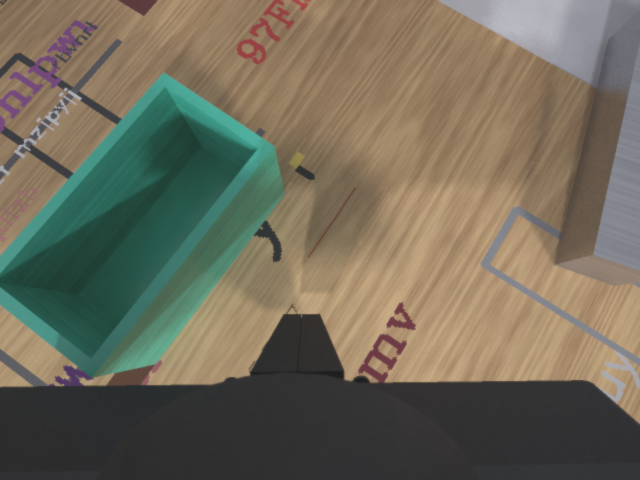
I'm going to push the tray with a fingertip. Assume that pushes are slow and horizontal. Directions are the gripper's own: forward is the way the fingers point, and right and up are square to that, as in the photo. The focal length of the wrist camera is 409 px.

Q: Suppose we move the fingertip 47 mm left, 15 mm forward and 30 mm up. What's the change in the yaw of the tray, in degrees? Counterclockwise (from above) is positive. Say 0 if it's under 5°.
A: 0

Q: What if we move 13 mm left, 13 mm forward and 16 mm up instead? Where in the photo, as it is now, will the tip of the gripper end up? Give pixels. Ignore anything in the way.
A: [271, 280]

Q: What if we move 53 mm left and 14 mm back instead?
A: [151, 348]

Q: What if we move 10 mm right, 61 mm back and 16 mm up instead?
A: [337, 384]

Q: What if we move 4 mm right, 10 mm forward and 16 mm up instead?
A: [311, 281]

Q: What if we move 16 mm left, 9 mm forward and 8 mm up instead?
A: [262, 302]

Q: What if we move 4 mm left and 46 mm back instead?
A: [283, 403]
